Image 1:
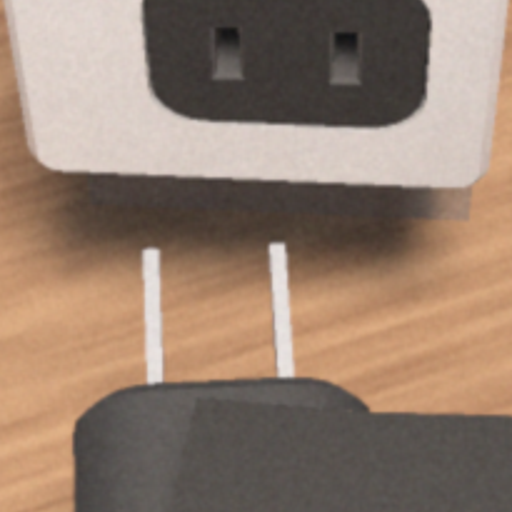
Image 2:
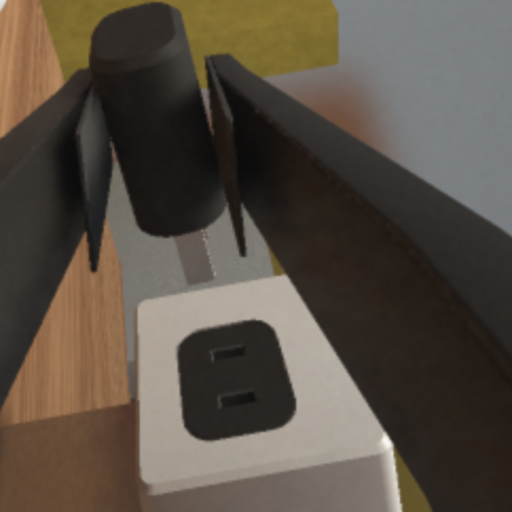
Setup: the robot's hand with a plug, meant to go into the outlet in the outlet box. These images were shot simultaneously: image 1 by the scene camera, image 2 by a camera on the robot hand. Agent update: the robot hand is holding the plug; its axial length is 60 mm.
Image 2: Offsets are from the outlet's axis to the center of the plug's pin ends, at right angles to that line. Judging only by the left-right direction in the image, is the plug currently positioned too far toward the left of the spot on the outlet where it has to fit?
Yes
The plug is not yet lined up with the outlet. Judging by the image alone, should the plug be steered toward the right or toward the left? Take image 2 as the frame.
Toward the right
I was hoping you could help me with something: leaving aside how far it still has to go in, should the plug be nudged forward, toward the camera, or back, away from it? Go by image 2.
forward
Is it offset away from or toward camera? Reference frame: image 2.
Away
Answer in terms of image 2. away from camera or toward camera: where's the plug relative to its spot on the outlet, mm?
away from camera, 6 mm
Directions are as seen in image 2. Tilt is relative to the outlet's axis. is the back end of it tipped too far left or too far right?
left
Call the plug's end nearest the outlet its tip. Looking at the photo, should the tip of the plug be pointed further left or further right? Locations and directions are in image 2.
It should be pointed further left.
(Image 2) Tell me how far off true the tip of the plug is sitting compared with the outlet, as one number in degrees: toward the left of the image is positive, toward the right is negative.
-4°
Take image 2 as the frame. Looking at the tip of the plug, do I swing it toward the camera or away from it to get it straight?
Toward
